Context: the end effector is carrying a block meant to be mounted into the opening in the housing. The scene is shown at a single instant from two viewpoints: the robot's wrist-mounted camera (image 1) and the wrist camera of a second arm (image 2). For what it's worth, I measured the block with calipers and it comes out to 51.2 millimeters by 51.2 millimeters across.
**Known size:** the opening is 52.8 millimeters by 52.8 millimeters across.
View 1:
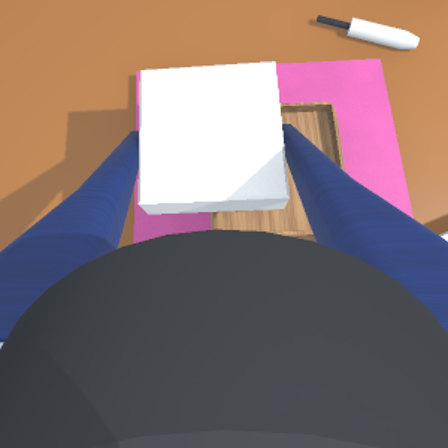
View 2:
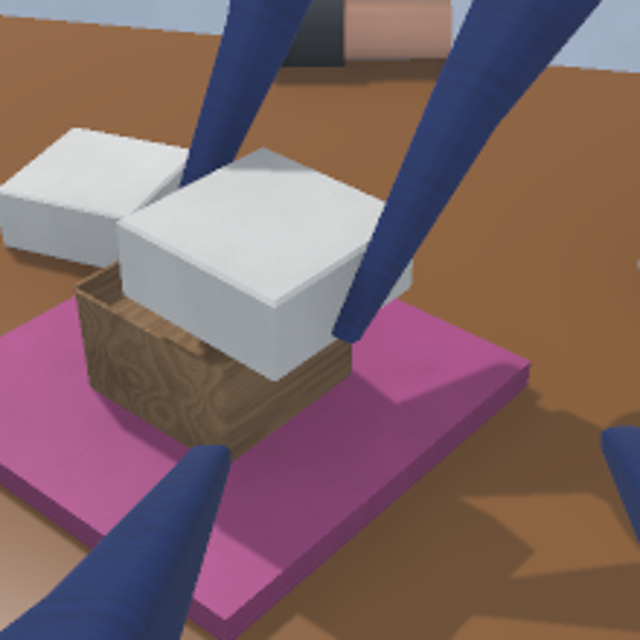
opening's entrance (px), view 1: (275, 166)
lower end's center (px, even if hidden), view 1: (212, 147)
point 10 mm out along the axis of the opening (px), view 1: (278, 159)
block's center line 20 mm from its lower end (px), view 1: (210, 131)
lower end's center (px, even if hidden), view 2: (268, 294)
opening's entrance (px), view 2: (214, 281)
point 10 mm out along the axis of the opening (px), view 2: (212, 249)
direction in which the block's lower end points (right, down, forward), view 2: [-0.04, 0.77, 0.63]
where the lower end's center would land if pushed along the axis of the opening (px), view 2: (269, 326)
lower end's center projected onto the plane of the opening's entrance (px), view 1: (212, 154)
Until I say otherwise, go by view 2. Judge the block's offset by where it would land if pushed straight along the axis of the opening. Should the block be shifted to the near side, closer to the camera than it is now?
No
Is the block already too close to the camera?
Yes
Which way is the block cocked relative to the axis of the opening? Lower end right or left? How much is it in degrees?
left, 1°
